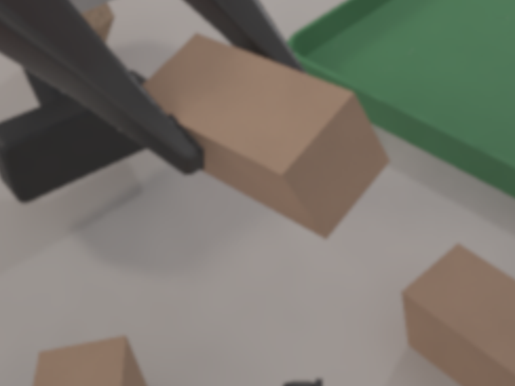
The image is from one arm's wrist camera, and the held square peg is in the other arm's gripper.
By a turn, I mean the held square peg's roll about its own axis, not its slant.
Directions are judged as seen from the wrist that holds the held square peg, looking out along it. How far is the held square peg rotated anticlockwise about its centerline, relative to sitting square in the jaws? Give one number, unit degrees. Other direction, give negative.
-19
